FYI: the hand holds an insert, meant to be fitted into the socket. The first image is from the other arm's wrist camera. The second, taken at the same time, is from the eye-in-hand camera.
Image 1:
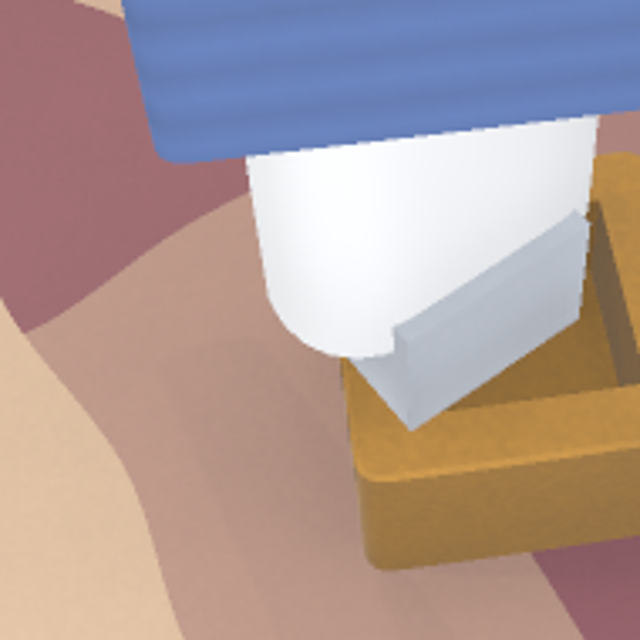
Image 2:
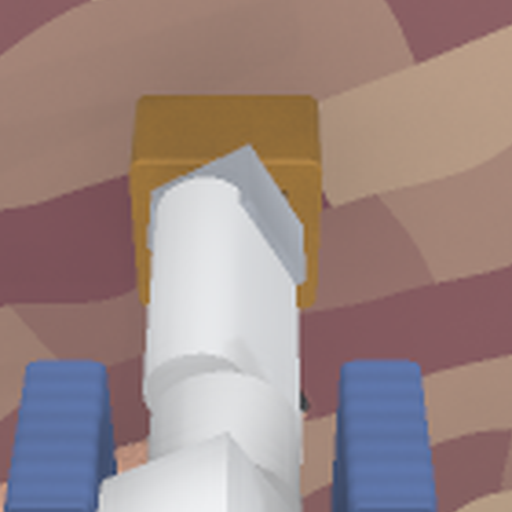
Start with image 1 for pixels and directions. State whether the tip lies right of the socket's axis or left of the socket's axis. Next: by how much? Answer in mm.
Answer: Left, 6.0 mm

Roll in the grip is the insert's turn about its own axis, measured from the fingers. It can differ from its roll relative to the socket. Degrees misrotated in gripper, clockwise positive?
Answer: -29°

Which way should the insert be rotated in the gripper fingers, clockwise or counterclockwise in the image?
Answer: Clockwise

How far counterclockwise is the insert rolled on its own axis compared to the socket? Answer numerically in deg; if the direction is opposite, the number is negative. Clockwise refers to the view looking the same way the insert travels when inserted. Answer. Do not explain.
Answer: 29

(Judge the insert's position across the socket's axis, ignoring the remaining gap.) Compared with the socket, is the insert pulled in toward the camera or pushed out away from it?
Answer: Pulled in

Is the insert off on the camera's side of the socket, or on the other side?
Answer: the camera's side
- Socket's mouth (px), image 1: [512, 303]
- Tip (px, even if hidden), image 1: [432, 308]
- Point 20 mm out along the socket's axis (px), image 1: [522, 133]
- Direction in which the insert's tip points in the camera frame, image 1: [0.03, 0.66, 0.75]
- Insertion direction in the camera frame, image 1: [0.03, 0.66, 0.75]
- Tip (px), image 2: [228, 205]
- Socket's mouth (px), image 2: [226, 239]
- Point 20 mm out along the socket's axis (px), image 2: [225, 334]
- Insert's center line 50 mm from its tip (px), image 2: [224, 471]
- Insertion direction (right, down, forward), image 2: [0.00, -0.75, 0.67]
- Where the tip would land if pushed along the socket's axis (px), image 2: [228, 204]
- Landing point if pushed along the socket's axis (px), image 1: [432, 310]
